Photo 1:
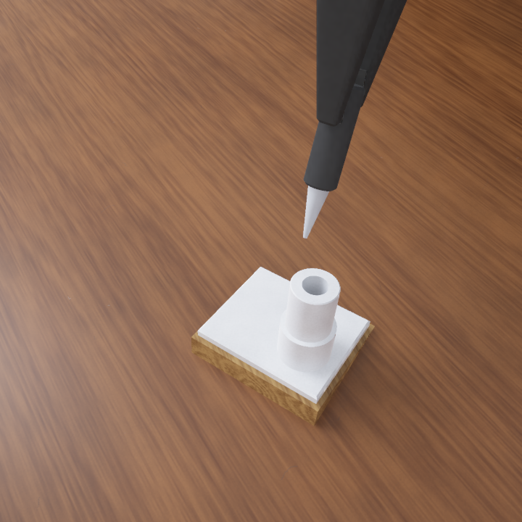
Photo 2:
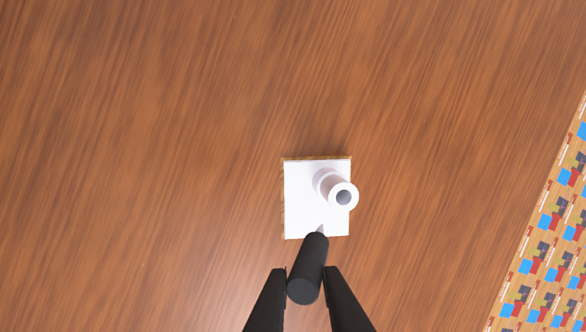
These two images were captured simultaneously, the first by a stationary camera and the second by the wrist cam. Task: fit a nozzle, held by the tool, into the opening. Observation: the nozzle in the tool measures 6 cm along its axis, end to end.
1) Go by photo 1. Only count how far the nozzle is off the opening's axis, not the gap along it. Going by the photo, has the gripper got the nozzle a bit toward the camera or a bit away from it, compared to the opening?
A bit away from the camera, 19.0 mm.
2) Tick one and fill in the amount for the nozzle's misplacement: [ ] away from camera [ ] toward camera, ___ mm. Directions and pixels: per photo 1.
Away from camera, 19.0 mm
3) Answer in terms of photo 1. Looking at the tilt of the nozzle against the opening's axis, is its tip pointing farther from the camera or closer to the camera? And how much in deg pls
20° closer
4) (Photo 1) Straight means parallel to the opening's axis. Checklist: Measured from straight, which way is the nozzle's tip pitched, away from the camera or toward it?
The tip is pitched 20° toward the camera.
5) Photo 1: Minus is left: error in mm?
-6.8 mm
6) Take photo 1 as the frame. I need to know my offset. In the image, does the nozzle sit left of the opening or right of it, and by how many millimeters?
Left of it, 6.8 mm
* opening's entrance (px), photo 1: [315, 285]
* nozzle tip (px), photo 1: [305, 237]
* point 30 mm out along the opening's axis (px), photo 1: [326, 224]
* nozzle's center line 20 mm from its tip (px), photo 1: [318, 189]
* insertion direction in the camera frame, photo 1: [-0.05, 0.72, 0.69]
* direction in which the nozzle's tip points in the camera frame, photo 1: [-0.22, 0.89, 0.41]
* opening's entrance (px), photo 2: [343, 197]
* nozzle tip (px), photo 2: [322, 224]
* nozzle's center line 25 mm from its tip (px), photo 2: [315, 245]
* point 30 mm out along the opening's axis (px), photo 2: [363, 215]
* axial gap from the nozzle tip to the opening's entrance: 6.4 mm
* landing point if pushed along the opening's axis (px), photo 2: [319, 220]
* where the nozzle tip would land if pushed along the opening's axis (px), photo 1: [303, 249]
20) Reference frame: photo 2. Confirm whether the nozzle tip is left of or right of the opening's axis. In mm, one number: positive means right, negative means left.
-14.6
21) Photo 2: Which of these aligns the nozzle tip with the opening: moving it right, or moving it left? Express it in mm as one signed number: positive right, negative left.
14.6
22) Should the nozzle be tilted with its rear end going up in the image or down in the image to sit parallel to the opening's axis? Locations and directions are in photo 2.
up
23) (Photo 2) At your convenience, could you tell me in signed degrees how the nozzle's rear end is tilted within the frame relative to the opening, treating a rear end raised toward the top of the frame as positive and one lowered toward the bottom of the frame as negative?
-2°
